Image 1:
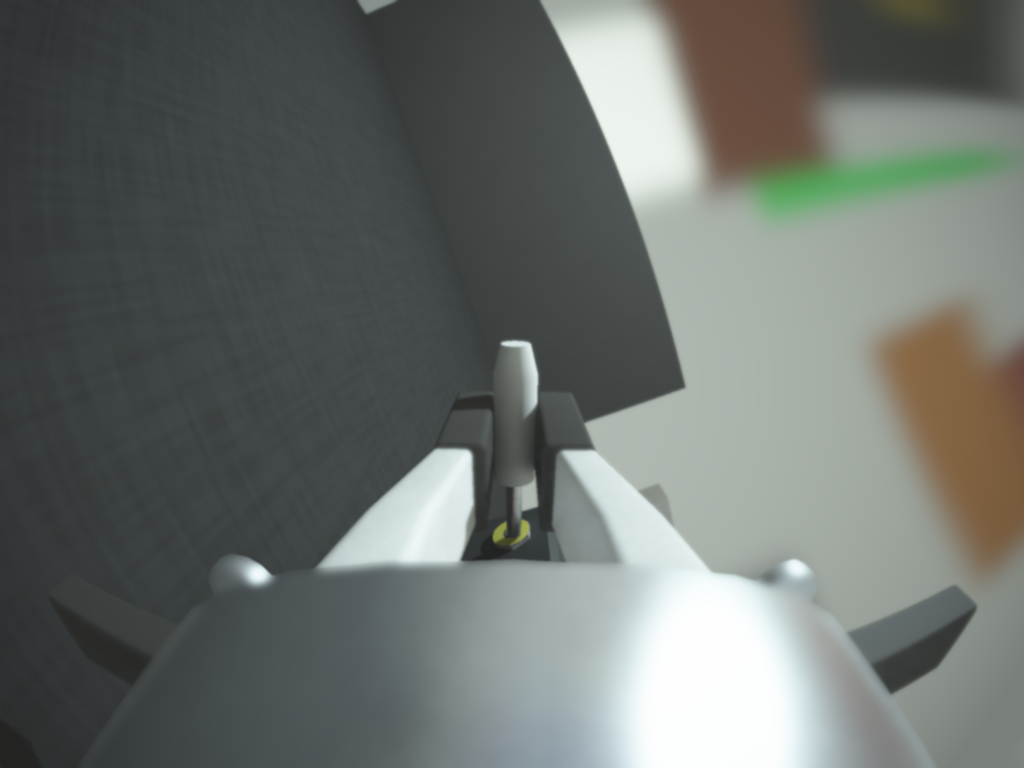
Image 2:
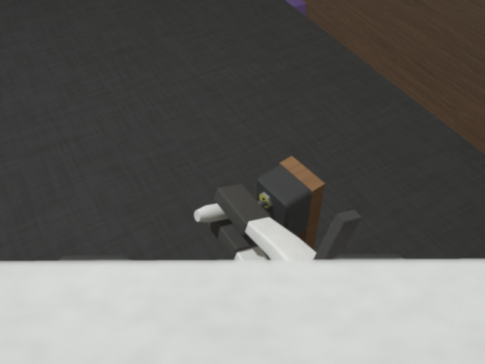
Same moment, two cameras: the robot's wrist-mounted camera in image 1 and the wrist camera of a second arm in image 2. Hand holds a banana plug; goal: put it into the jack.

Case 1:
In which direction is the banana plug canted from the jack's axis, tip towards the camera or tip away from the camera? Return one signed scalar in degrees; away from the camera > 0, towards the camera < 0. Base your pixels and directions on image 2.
+14

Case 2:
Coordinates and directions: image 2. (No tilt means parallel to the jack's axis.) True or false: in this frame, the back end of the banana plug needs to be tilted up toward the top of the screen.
False

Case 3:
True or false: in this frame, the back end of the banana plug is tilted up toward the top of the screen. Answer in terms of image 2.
True

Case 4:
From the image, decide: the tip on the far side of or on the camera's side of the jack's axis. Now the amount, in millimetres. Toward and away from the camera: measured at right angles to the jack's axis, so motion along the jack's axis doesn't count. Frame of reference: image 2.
Camera's side, 2.2 mm

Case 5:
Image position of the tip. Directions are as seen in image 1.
(513, 535)

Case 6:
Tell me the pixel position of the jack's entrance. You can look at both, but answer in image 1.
(510, 532)

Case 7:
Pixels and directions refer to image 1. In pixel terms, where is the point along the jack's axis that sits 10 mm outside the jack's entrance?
(497, 505)

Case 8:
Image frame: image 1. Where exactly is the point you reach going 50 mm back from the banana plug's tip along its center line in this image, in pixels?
(515, 348)

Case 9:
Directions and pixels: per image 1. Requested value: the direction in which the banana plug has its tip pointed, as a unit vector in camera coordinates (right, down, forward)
[-0.01, 0.96, 0.27]

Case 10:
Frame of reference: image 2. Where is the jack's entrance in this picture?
(264, 200)

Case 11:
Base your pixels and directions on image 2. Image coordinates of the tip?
(266, 202)

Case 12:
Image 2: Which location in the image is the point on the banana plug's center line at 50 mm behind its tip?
(198, 215)

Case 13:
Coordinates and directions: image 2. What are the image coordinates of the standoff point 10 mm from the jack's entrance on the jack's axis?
(252, 208)

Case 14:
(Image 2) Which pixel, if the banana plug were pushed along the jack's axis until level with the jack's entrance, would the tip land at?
(267, 202)

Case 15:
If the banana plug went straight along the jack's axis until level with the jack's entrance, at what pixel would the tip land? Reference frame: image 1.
(514, 537)
